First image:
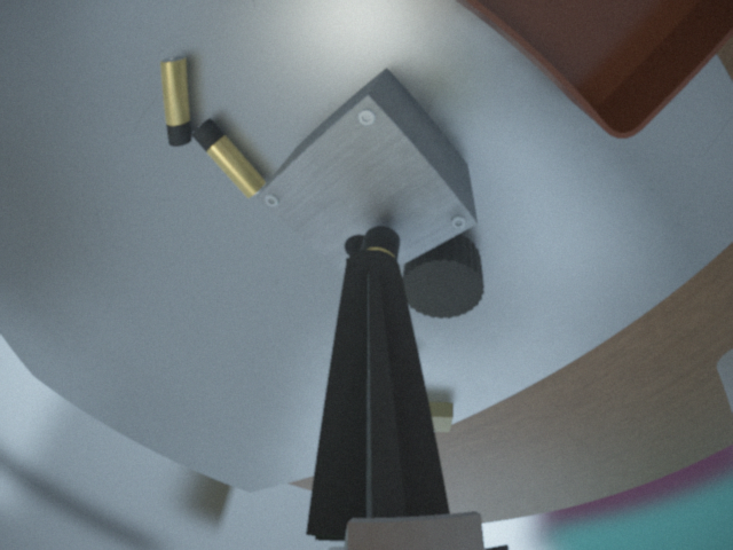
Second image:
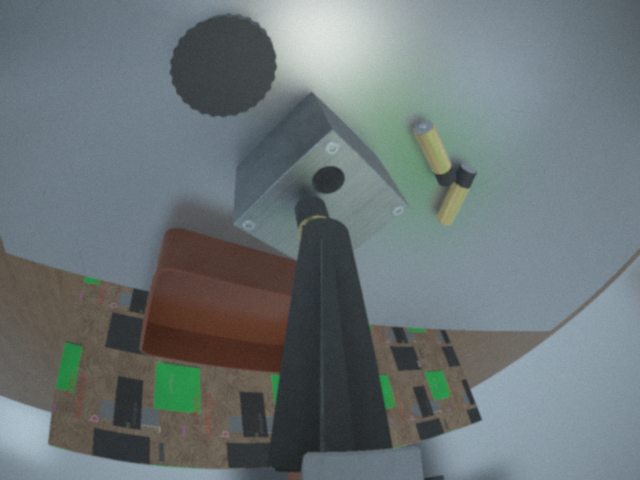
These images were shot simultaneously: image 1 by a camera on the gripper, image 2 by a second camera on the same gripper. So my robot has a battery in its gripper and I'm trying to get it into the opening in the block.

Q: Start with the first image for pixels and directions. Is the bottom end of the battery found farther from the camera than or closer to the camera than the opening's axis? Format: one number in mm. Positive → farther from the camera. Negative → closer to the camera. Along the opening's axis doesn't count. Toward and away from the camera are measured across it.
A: -11.7
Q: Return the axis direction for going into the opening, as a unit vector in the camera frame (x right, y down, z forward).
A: [0.16, -0.68, 0.71]
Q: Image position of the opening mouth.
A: [361, 248]
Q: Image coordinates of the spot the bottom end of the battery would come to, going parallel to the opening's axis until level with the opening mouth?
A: [384, 231]
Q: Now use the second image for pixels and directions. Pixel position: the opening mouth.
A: [328, 180]
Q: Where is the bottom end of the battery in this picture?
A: [310, 208]
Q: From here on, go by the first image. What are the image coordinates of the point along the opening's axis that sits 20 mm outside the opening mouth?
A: [352, 281]
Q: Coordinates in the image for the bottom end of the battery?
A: [382, 240]
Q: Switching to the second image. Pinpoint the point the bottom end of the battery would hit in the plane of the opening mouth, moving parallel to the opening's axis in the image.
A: [308, 200]
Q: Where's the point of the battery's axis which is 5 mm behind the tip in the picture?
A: [312, 215]
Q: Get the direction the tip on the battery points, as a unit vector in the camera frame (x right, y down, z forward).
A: [-0.18, -0.70, 0.69]
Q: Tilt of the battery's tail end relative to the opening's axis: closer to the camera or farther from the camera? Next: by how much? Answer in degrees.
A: 0.0°
